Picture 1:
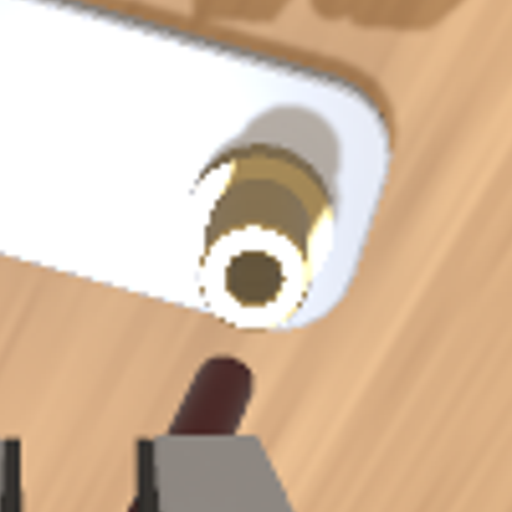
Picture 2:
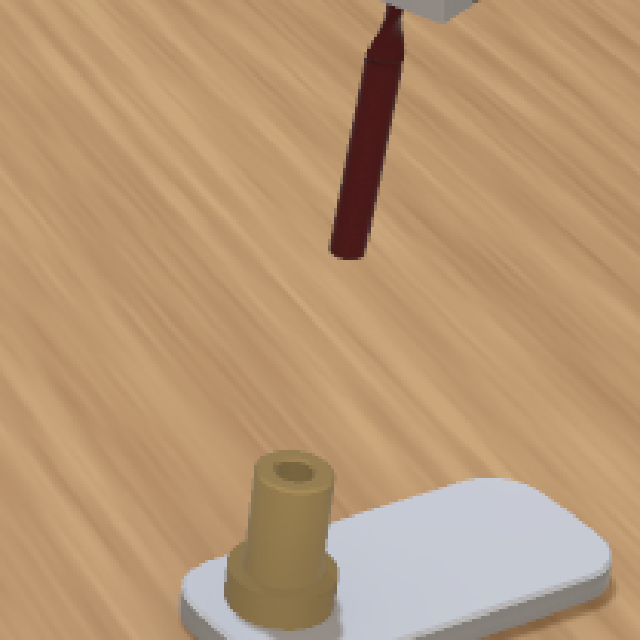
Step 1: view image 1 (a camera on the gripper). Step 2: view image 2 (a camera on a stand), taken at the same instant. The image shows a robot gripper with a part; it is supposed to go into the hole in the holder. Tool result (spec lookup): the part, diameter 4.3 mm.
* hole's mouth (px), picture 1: [253, 278]
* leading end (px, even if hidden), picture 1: [225, 381]
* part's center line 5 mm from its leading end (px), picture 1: [213, 407]
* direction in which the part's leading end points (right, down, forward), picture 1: [0.22, -0.43, 0.88]
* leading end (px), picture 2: [346, 254]
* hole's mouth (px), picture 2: [295, 469]
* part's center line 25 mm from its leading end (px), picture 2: [385, 54]
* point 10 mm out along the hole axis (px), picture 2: [303, 400]
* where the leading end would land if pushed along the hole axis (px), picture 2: [317, 473]
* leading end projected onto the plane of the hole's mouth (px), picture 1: [239, 252]
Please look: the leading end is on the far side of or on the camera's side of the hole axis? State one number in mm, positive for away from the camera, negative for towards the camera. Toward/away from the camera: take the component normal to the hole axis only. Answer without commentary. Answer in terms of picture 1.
-2.2
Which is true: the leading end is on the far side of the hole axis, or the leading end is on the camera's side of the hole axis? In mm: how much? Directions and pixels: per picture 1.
camera's side, 2.2 mm
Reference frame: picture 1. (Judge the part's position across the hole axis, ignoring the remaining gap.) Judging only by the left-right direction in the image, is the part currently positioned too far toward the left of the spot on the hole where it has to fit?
Yes
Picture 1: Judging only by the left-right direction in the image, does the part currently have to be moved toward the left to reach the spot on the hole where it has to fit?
No
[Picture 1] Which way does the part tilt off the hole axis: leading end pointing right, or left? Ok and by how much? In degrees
right, 7°
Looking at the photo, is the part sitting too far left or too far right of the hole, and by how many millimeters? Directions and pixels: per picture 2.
Too far right, 2.6 mm
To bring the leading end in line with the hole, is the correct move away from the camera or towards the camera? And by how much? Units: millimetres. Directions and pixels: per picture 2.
away, 0.2 mm
